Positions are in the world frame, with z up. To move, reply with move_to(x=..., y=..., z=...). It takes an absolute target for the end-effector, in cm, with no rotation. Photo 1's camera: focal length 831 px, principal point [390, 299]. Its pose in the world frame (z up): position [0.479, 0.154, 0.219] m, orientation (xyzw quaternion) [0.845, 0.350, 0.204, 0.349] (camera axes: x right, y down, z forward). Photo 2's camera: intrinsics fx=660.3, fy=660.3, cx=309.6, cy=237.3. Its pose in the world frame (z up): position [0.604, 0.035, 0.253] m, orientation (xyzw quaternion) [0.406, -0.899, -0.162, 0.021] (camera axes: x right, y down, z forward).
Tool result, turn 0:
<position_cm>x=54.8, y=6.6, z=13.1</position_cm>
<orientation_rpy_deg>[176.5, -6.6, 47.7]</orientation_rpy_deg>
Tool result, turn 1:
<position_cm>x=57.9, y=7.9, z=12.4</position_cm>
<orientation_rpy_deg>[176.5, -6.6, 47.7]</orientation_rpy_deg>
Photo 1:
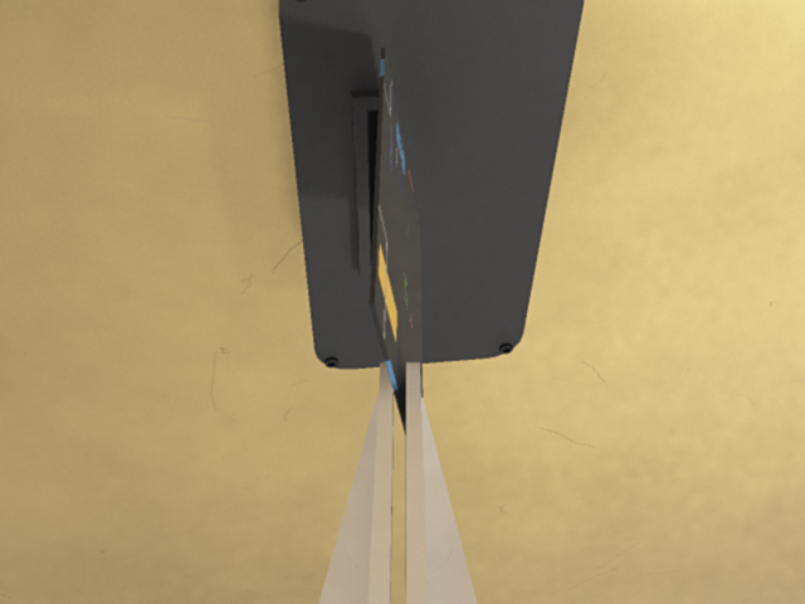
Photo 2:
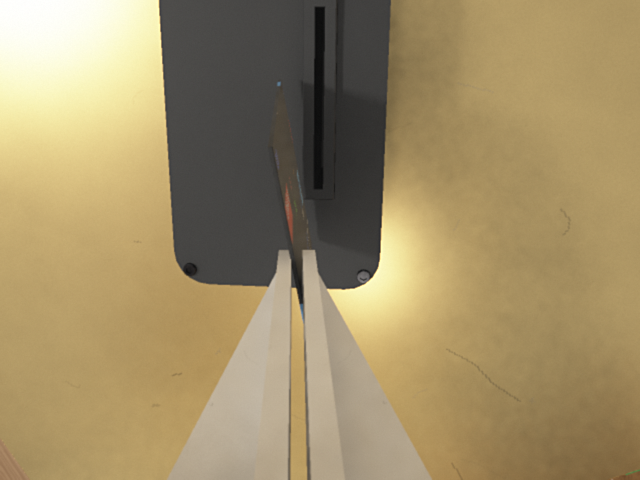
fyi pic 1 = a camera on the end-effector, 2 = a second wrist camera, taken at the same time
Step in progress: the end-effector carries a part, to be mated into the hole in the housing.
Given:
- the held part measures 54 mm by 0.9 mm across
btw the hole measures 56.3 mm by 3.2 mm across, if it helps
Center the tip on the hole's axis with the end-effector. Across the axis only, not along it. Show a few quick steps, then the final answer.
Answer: Now at x=57.9, y=7.9, z=12.4
Move by x=0.9, y=-1.8, z=0.0
x: 57.9 + 0.9 = 58.8
y: 7.9 - 1.8 = 6.1
z: 12.4 + 0.0 = 12.4
Answer: move_to(x=58.8, y=6.1, z=12.4)

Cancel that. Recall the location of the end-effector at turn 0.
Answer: x=54.8, y=6.6, z=13.1

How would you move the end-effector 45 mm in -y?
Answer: move_to(x=57.9, y=3.4, z=12.4)
